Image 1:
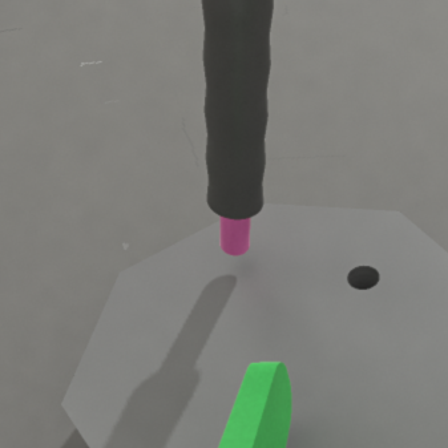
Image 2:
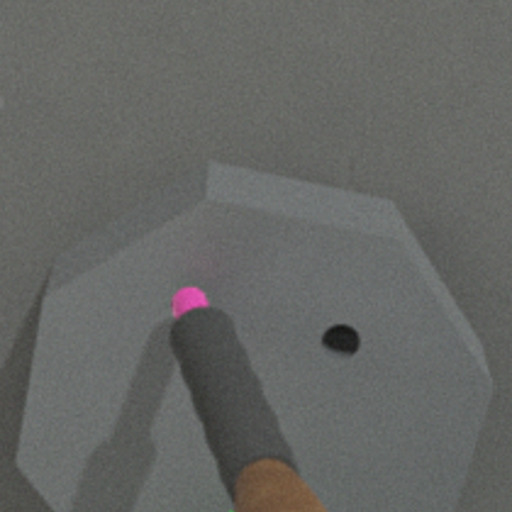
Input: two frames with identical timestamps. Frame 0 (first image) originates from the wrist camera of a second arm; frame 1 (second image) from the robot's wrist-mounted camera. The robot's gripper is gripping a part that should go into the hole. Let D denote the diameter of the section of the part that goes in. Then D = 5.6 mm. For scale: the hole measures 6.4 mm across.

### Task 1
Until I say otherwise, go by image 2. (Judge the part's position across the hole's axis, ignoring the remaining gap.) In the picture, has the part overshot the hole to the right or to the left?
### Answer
It has overshot to the left.
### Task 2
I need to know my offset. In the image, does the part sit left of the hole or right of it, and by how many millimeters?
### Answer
Left of it, 24 mm
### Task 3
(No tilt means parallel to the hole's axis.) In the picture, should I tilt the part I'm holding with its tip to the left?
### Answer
No
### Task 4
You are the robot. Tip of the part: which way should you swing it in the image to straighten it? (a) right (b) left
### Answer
a
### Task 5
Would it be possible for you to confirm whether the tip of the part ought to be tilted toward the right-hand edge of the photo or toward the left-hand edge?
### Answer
It ought to be tilted toward the right-hand edge.
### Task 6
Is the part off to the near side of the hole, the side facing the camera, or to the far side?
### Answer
near
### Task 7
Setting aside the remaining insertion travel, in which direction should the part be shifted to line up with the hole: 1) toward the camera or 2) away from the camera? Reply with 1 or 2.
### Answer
2
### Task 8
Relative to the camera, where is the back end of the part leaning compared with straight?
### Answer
Away from the camera
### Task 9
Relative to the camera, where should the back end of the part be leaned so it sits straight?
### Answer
Toward the camera
